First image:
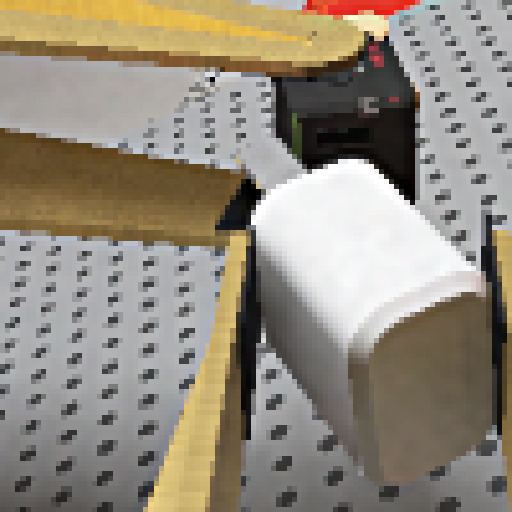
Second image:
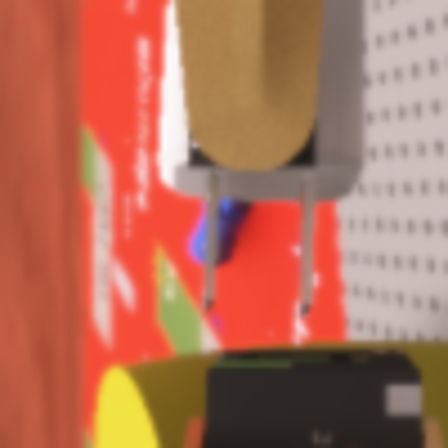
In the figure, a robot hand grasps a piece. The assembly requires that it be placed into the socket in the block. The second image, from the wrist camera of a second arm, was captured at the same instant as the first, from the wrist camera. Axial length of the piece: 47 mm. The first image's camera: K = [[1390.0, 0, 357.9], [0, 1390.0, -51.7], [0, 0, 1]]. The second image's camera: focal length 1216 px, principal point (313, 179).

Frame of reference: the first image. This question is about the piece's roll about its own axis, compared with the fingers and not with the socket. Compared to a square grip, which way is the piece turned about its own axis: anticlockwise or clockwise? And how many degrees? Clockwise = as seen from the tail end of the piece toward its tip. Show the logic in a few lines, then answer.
Across its tip, its midline runs from (239, 193) to (280, 177)
Square in the fingers, that would run from (239, 191) to (280, 179)
So it's rolled about 5° anticlockwise
=> Anticlockwise, 5°
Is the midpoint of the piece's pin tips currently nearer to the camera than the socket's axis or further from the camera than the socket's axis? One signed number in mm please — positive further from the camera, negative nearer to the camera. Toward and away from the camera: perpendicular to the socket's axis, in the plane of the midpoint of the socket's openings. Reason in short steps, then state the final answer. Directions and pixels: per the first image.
The first image: tip at (260, 185), socket at (344, 176)
The second image: tip at (256, 310), socket at (295, 356)
Let g be the gap along the axis, d the offset away from the first image's camera, and s the offset to the right in the first image
s ≈ -11.9 mm
In the first image it looks -2.7 mm out along the axis: 0.56 g + 0.83 d + 0.04 s = -2.7
In the second image it looks 6.0 mm out along the axis: 0.99 g + 0.02 d + 0.1 s = 6.0
Solving: g = 7.4 mm, d = -7.7 mm
=> -7.7
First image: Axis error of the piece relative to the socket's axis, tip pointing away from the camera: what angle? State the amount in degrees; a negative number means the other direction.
-5
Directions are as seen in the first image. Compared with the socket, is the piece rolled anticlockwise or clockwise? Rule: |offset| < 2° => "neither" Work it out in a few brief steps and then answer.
Across its tip, its midline runs from (239, 193) to (280, 177)
Matched to the socket, that would run from (239, 191) to (280, 179)
So it's rolled about 6° anticlockwise
=> Anticlockwise
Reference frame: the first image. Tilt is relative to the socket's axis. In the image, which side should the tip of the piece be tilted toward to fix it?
Right
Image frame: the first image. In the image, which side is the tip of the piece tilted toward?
Left
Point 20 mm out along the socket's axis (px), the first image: (372, 255)
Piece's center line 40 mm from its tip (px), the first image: (405, 355)
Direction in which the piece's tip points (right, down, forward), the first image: [-0.48, -0.35, 0.80]
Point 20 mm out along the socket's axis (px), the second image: (295, 214)
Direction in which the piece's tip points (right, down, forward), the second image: [-0.01, 0.94, -0.34]
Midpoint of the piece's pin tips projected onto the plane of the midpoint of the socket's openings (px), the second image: (256, 367)
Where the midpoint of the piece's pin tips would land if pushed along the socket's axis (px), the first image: (253, 157)
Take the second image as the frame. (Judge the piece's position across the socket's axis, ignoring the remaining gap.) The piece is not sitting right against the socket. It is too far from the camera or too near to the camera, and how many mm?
Too near to the camera, by 13.2 mm.
